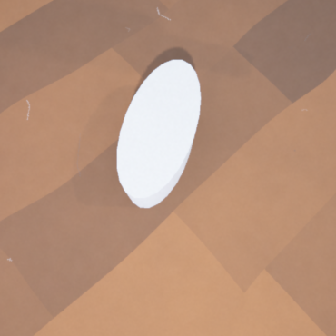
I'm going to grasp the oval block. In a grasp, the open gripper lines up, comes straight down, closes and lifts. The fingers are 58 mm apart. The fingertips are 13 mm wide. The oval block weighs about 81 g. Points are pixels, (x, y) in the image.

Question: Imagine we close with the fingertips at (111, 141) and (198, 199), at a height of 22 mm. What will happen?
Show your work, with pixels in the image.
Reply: Way in: clear.
The fingers overlap it by 16 mm from their tips.
Width at the pads: 36 mm
Once gripped, the pads press on it about 10° from head-on.
Weight: about 81 g
Center of mass: (160, 135), 20 mm horizontally from the middle of where it's gripped
The pads can hold that.
Answer: It's held firmly, and lifts cleanly.
